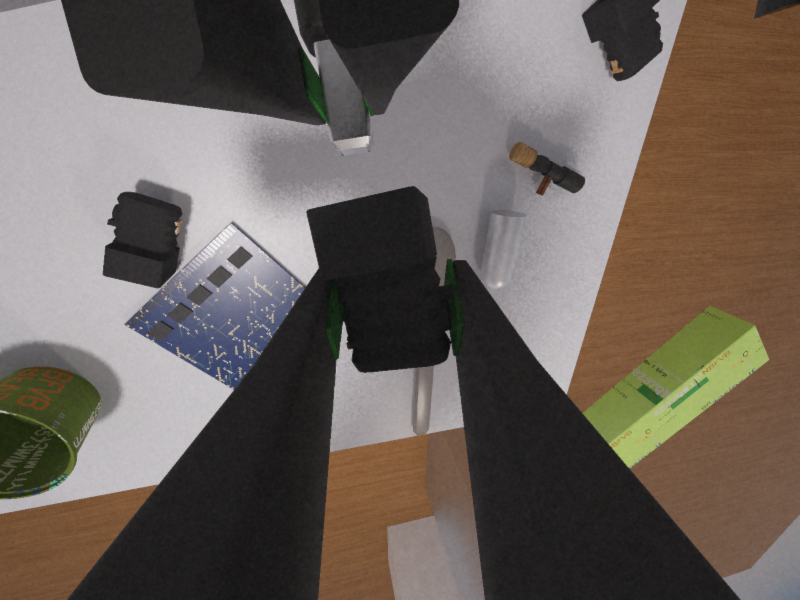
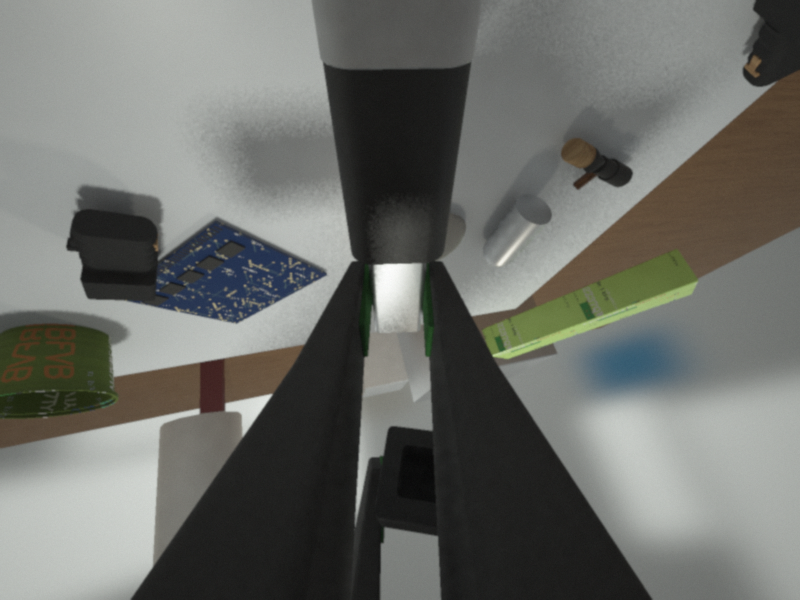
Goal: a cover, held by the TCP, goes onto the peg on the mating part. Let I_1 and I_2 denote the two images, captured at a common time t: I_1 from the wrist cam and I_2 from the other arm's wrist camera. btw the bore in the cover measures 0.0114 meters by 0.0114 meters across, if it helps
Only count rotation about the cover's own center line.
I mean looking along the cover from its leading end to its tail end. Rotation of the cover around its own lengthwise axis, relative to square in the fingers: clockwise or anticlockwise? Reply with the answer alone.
Clockwise
